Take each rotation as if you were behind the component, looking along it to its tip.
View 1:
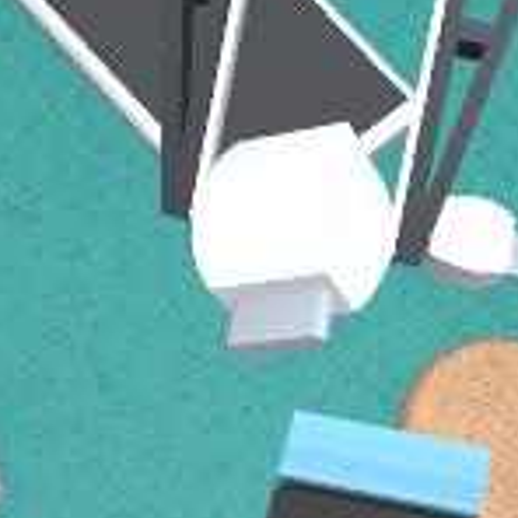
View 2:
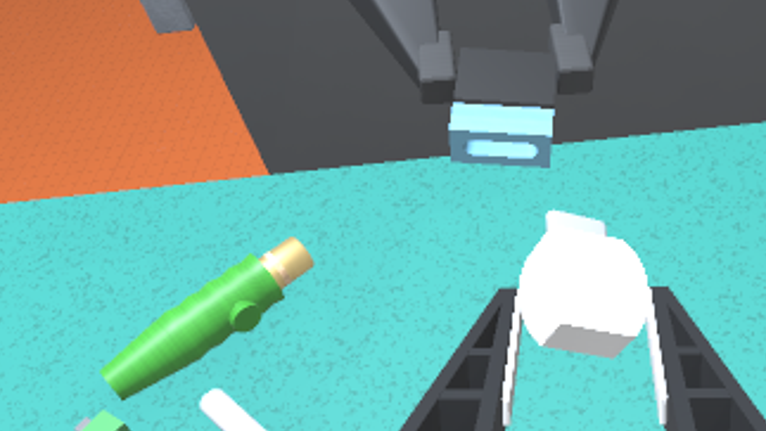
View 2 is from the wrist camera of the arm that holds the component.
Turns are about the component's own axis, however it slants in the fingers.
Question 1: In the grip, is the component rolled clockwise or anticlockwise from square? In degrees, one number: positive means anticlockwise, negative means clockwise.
-27.0
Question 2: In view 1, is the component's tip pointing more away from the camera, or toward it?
toward
